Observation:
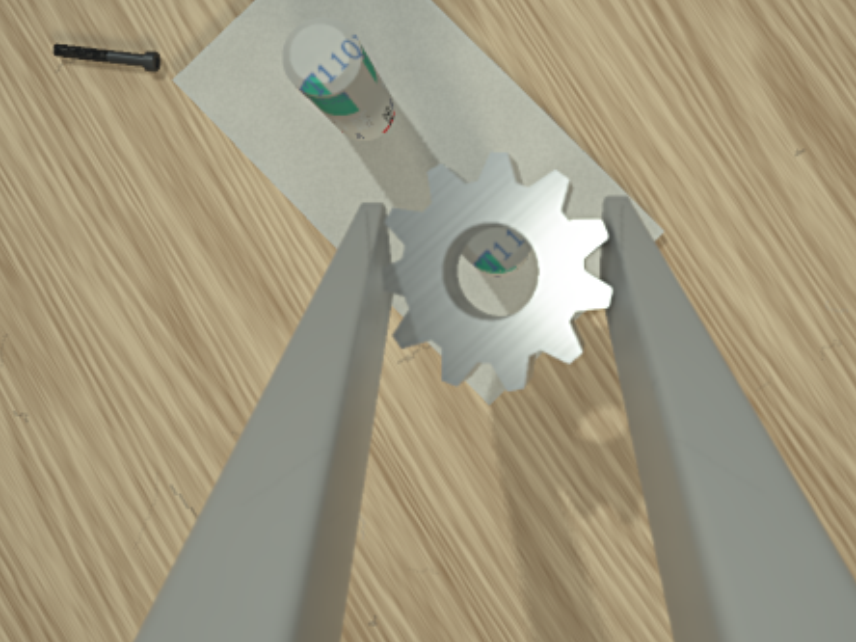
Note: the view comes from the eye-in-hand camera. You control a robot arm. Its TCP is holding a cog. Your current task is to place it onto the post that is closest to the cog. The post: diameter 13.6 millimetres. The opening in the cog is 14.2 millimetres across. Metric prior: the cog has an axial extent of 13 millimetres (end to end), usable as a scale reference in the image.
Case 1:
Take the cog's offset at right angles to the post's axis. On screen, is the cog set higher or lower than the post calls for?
lower
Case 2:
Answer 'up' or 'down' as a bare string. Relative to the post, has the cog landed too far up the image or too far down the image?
down
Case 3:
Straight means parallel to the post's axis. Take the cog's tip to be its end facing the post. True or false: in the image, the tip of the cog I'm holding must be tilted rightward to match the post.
False
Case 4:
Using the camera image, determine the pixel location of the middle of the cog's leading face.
(501,271)
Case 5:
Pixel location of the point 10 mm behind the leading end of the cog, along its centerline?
(493,271)
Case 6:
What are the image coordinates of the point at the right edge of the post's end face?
(525,230)
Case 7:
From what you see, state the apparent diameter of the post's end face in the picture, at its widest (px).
61
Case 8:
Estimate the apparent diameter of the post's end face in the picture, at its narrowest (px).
61
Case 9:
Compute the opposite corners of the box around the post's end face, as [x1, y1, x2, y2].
[464, 199, 525, 260]
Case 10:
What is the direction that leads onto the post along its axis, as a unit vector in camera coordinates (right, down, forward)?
[0.03, 0.07, 1.00]
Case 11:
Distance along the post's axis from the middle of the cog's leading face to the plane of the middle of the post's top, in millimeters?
Unclear when looking along the axis: roughly 0 to 13 mm. A side view would help.
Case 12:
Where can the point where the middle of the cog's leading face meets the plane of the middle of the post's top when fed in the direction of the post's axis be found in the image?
(502,271)
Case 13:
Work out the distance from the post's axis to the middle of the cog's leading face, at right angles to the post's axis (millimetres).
7.0
